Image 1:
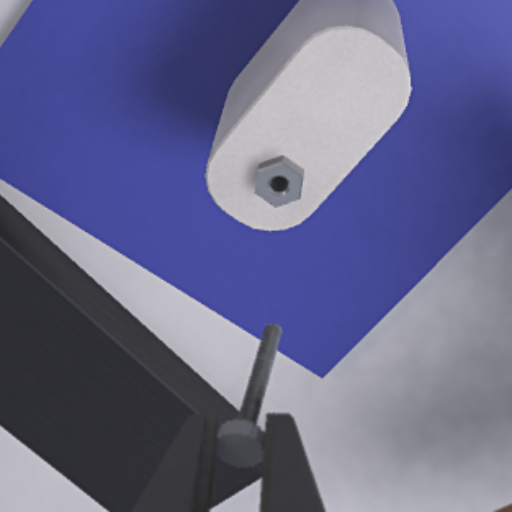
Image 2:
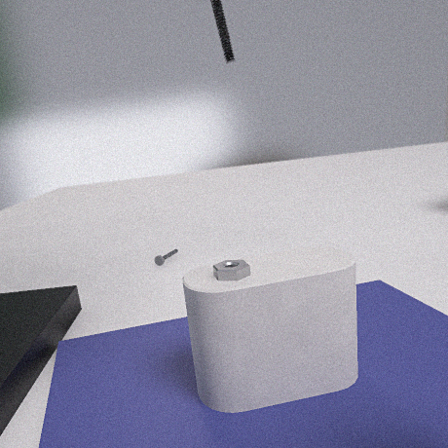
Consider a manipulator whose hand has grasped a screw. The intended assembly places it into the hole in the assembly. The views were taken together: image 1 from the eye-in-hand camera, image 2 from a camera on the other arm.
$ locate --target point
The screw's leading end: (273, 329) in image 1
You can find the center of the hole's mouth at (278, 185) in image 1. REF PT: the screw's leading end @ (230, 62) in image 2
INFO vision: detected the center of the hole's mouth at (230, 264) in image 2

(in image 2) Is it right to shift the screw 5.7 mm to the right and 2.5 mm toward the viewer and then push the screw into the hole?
Not yet. That move goes the wrong way. Tilt the screw's rear end 9° to the right, pivoting on its tip. Shift the screw 5.7 mm to the left and 2.5 mm toward the viewer. Then guide it straight in.
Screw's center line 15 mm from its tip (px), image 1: (253, 399)
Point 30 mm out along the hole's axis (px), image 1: (268, 260)
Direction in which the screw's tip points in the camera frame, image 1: [0.11, -0.49, 0.86]
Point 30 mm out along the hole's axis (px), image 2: (220, 167)
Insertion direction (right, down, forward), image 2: [0.13, 0.95, 0.29]
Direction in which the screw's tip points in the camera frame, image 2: [0.28, 0.92, 0.26]
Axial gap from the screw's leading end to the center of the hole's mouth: 58.1 mm
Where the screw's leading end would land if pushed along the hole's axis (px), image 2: (248, 260)
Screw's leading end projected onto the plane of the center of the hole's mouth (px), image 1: (292, 164)
